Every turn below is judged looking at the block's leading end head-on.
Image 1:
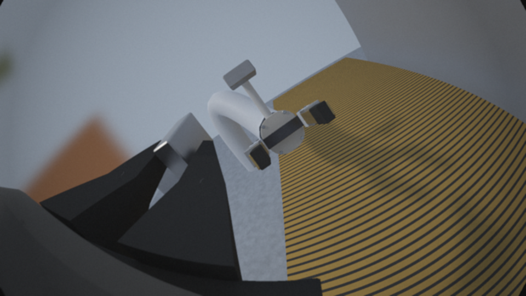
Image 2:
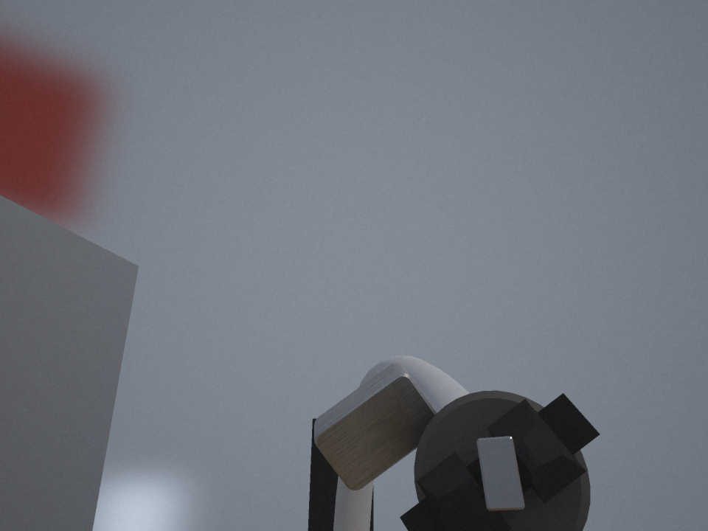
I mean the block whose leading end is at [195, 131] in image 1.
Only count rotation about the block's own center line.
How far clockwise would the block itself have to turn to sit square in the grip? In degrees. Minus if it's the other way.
-31
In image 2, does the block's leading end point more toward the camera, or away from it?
toward
